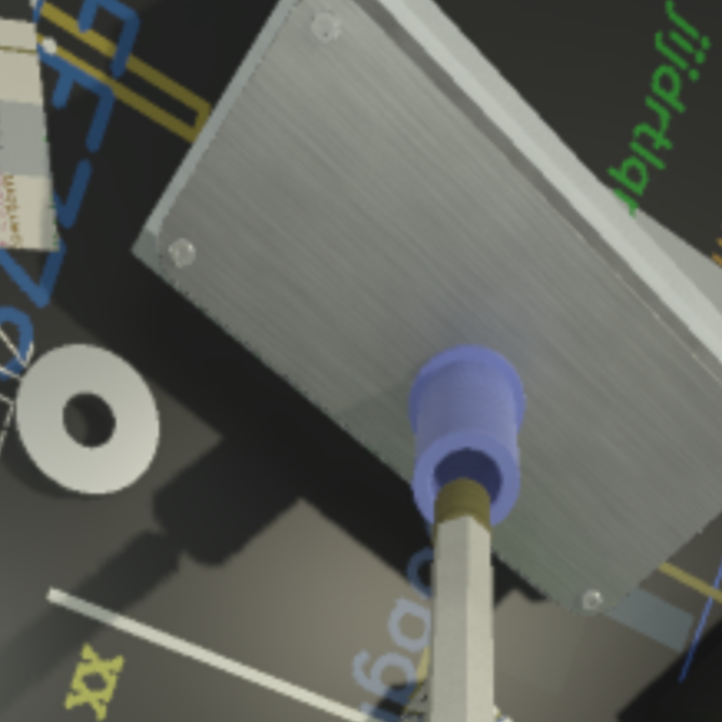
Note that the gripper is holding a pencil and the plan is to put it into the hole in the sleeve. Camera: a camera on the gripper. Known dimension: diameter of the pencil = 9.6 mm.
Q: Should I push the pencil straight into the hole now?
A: Yes. It's lined up and straight, so guide it straight in.
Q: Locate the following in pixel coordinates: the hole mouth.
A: (466, 484)
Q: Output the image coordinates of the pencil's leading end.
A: (462, 503)
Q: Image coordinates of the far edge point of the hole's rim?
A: (465, 517)
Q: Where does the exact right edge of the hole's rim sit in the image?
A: (501, 483)
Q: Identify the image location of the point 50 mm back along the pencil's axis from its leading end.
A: (459, 670)
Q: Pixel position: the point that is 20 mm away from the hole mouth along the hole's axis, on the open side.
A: (465, 540)
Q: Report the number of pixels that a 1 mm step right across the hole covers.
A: 5.7
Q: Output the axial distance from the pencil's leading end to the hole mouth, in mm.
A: 6.9 mm
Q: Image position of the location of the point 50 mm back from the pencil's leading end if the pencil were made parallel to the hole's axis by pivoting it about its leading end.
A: (460, 670)
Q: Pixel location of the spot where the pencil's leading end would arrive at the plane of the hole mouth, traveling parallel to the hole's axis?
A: (462, 484)
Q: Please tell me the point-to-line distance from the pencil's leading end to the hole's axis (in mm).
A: 0.6 mm
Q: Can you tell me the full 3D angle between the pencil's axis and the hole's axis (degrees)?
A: 0°
